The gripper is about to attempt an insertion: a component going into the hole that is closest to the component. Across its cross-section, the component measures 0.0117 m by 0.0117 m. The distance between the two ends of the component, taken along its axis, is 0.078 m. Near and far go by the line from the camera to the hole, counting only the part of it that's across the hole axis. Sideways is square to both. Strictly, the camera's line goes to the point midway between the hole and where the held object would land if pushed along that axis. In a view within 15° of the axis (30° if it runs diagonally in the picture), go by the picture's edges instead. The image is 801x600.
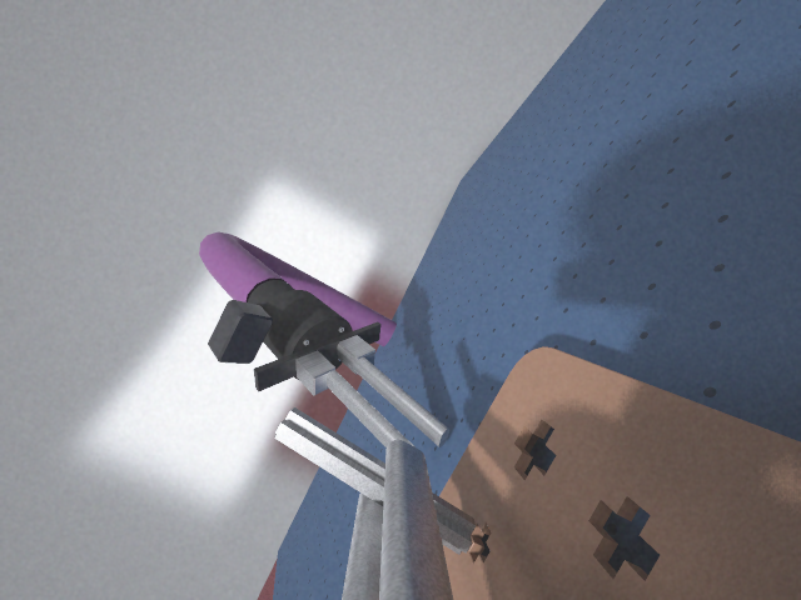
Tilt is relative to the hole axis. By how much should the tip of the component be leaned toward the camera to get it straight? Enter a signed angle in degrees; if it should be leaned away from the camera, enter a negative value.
-12°
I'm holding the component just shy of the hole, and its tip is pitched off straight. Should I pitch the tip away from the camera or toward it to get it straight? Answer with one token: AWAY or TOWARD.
AWAY
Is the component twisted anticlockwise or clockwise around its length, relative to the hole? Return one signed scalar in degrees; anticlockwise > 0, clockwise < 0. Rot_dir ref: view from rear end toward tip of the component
0
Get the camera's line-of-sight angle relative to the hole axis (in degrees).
55
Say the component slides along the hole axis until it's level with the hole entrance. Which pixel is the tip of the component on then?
[479, 542]
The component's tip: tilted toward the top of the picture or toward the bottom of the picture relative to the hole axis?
Down
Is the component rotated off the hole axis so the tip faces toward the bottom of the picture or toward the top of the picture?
Down
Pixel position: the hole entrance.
[479, 542]
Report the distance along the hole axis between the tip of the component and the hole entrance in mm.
5.2 mm
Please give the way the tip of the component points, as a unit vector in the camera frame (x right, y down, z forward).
[0.87, 0.49, -0.08]
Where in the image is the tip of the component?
[467, 536]
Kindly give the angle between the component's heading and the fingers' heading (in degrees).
96
